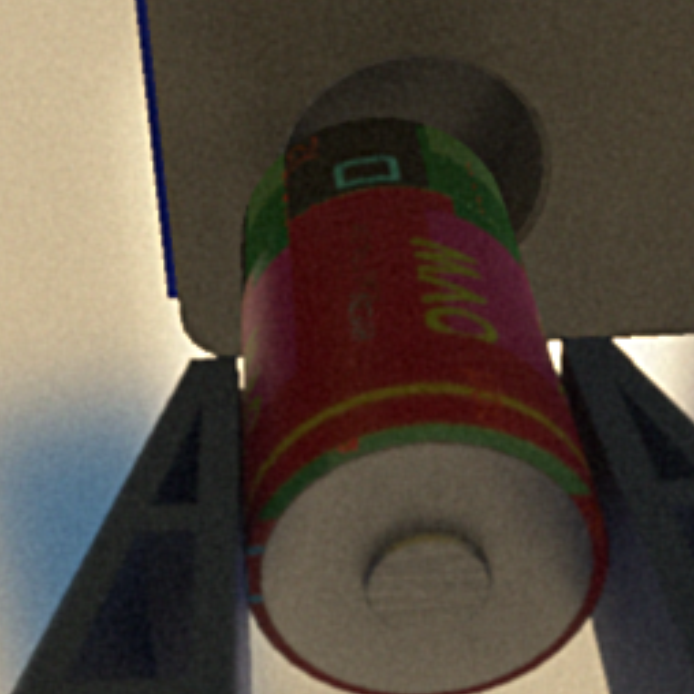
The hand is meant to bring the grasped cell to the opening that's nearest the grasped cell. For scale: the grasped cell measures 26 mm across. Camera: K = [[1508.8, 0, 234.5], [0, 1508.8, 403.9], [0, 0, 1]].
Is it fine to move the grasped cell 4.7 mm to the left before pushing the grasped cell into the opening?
No. That move goes the wrong way. Swing the grasped cell's back end 4° further from the camera, pivoting on its tip. Shift the grasped cell 4.7 mm to the right. Then guide it straight in.
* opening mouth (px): (412,181)
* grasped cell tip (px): (373,238)
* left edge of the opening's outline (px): (283,204)
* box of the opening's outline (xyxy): [281, 61, 544, 289]
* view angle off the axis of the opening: 31°
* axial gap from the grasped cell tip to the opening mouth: 9.9 mm
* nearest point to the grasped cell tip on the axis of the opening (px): (421,233)
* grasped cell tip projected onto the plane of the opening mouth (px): (366,186)
